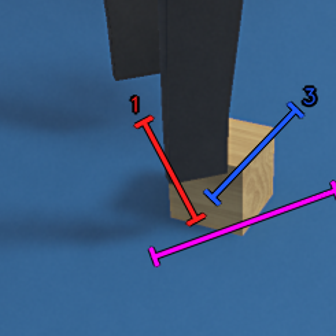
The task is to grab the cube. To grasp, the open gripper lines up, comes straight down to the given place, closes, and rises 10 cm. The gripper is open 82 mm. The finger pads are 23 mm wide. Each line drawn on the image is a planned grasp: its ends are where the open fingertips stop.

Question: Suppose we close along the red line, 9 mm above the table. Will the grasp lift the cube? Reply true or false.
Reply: false
